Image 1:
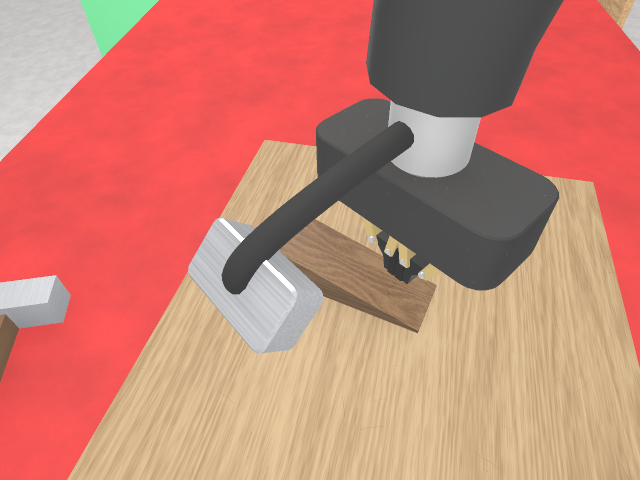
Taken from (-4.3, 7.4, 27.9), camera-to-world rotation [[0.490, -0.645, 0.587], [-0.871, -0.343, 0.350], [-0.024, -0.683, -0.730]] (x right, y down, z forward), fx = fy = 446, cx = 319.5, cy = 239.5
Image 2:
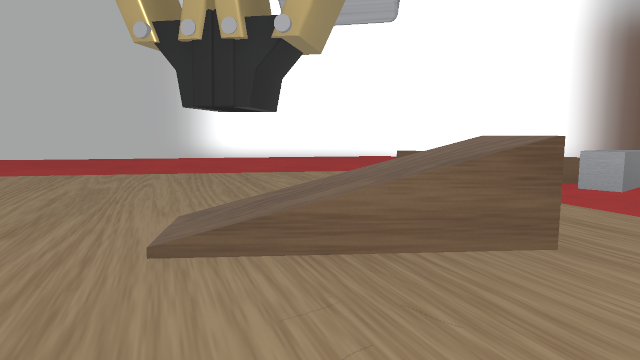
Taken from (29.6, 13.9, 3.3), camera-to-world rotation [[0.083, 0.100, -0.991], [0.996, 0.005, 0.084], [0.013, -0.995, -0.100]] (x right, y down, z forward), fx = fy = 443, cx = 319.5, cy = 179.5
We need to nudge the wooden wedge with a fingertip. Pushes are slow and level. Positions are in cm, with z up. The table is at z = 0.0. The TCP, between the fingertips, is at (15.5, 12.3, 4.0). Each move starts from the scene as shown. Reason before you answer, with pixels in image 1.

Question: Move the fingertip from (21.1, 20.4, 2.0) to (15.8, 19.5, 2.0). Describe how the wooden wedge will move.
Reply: Center of mass: (336, 266)
Path: (339, 202) to (319, 246)
Looking along the push, its line passes 1.6 cm right of the center of mass.
Pushing on the right turns it counterclockwise.
Answer: It slides, and turns counterclockwise by about 20° (seen from above).

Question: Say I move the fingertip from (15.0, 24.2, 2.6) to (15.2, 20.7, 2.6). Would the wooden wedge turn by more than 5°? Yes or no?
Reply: Center of mass: (336, 266)
Path: (262, 227) to (301, 241)
The line of the push goes through the center of mass.
That leaves almost no lever to turn it.
Answer: No

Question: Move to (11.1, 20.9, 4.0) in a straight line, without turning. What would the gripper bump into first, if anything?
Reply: Path of the gripper's tip: (406, 266) to (267, 264)
Height above the table: 4.0 cm to 4.0 cm
Nothing is in the way.
Answer: Nothing
